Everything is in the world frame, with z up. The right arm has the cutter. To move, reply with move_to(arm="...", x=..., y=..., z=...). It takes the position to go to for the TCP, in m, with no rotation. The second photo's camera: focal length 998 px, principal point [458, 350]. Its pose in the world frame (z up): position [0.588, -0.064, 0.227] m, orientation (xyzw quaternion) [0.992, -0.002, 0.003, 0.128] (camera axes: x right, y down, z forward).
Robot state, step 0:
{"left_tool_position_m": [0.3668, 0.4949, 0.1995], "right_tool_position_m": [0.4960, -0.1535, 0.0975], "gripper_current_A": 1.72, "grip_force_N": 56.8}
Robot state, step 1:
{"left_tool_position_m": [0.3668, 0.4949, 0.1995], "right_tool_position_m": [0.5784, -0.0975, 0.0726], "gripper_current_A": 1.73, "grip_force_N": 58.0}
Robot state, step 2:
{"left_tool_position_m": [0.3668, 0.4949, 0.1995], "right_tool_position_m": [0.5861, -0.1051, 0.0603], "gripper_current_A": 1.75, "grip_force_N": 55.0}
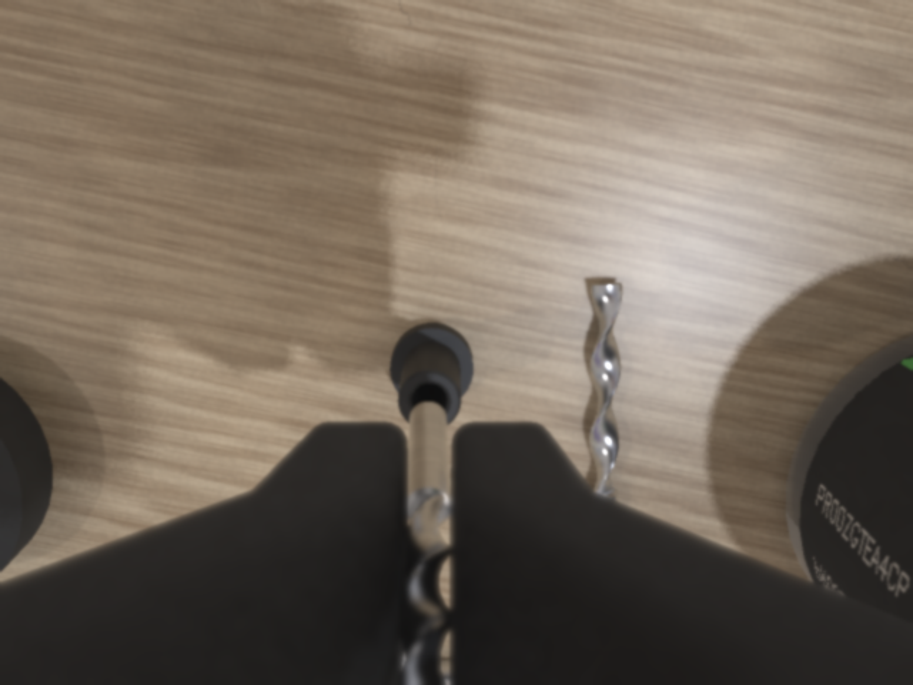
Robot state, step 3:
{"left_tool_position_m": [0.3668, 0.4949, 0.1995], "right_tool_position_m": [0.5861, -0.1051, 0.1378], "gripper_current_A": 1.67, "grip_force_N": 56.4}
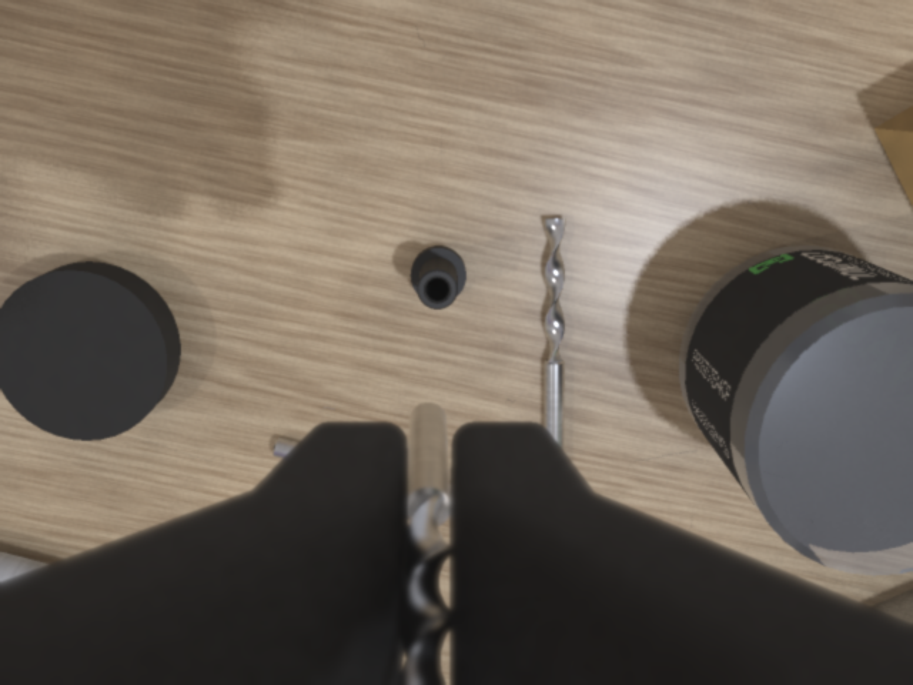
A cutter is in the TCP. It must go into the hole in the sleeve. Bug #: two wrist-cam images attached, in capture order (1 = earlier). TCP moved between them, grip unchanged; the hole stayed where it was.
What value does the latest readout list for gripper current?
1.67 A

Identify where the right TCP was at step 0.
[0.4960, -0.1535, 0.0975]

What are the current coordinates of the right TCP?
[0.5861, -0.1051, 0.1378]
